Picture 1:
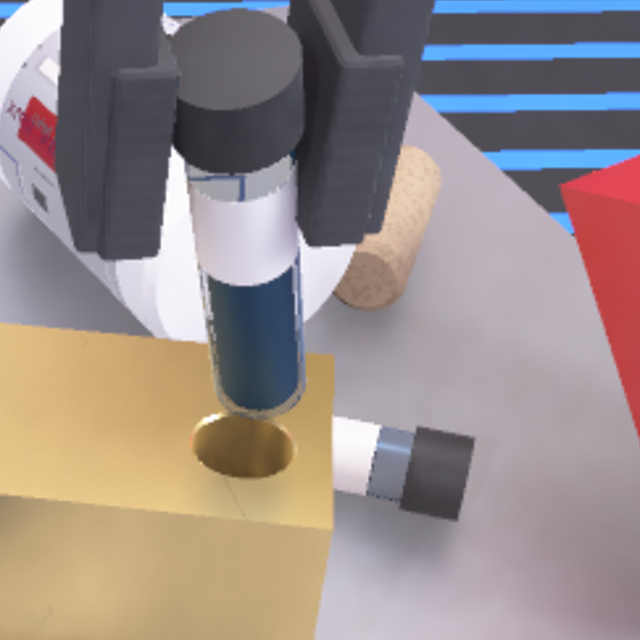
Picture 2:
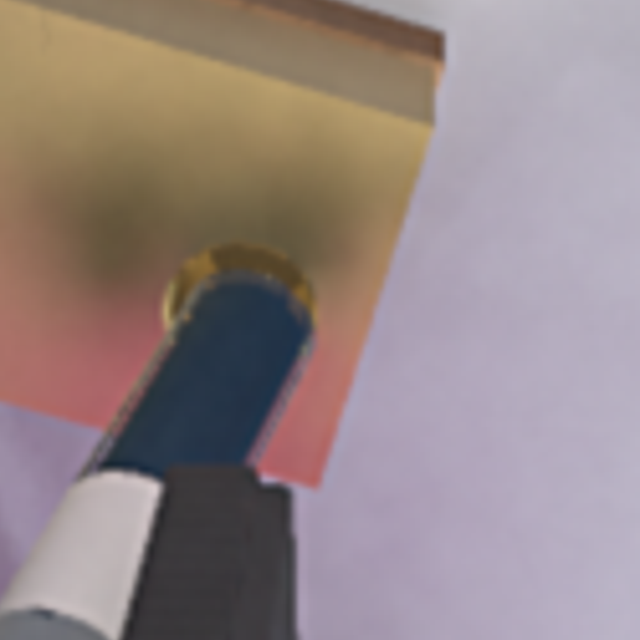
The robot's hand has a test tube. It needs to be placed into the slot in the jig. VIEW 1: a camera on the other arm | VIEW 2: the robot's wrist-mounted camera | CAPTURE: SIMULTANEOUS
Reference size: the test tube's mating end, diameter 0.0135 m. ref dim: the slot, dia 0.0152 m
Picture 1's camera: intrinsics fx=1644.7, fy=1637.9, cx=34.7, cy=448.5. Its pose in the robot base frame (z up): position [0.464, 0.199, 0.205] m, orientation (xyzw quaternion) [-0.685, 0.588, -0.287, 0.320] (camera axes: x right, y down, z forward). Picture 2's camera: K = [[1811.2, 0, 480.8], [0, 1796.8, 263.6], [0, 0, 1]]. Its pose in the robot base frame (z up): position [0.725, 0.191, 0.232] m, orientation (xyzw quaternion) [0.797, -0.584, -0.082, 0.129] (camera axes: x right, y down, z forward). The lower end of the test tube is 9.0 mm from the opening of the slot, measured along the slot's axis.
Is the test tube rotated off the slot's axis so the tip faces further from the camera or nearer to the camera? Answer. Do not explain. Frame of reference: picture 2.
Nearer
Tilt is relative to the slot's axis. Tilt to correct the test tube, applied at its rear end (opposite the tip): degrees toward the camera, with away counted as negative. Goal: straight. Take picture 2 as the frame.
19.4°
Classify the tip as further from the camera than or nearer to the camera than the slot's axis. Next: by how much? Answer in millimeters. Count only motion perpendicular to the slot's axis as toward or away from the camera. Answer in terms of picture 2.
3.1 mm nearer
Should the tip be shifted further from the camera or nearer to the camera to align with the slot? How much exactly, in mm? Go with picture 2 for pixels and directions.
3.1 mm further
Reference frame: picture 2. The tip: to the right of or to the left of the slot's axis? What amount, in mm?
1.4 mm right
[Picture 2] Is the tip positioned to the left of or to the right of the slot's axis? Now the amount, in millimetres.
1.4 mm right
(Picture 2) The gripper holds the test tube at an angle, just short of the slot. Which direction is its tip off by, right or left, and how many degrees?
Right, 7.5 degrees
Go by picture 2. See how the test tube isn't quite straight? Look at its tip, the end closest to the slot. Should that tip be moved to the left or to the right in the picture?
Left
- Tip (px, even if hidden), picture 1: [260, 385]
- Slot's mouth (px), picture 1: [243, 444]
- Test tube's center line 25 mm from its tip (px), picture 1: [250, 280]
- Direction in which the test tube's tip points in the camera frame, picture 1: [0.17, 0.54, 0.83]
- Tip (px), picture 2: [253, 320]
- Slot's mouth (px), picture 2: [241, 314]
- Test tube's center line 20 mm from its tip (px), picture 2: [185, 443]
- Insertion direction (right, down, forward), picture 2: [-0.02, -0.30, 0.95]
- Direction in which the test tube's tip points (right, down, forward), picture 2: [0.21, -0.54, 0.81]
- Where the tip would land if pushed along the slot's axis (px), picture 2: [262, 292]
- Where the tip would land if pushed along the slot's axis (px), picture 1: [253, 432]
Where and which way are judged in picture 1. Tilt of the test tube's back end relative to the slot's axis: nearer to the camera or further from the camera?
Nearer
